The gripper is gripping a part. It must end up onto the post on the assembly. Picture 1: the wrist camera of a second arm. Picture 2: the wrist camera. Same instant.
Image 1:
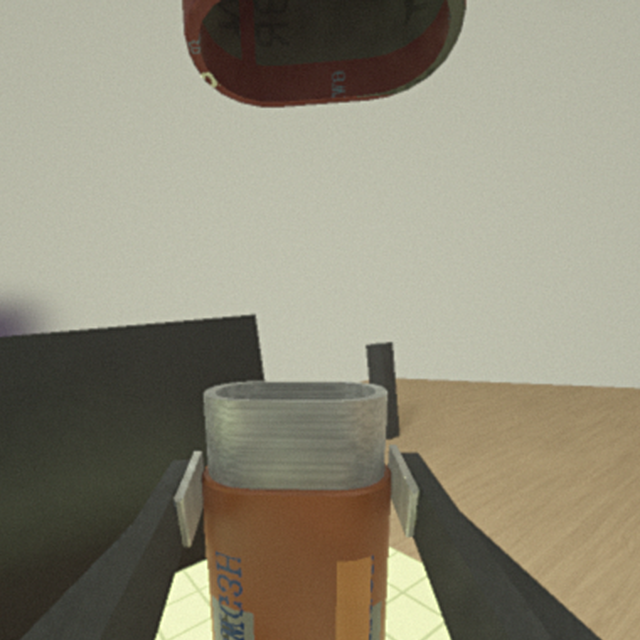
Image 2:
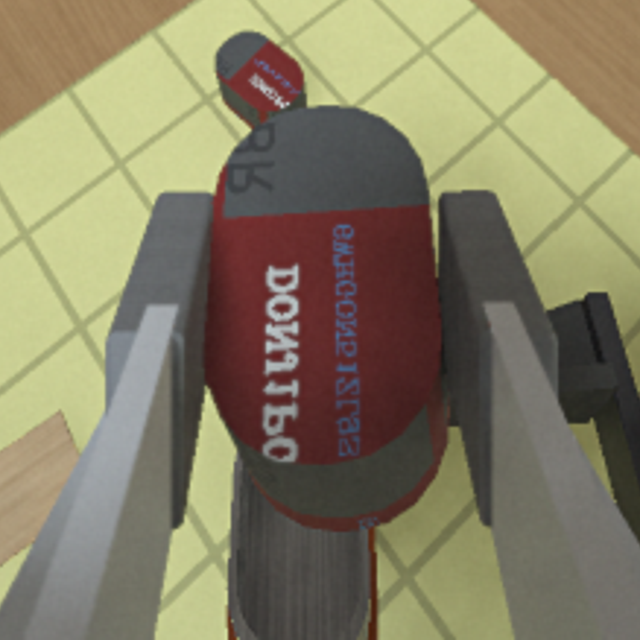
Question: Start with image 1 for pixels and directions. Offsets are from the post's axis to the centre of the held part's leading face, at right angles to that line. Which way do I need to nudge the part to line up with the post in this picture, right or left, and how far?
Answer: Left, 5.8 mm

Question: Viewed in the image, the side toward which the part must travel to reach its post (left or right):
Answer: Left

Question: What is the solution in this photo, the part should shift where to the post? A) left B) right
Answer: A

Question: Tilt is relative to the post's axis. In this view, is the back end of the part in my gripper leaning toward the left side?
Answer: Yes

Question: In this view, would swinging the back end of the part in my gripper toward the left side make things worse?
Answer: Yes

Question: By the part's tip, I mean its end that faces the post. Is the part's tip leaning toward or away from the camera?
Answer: It's leaning toward the camera.

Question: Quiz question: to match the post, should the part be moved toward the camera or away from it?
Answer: Away from it

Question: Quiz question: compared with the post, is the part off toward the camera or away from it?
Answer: Toward it
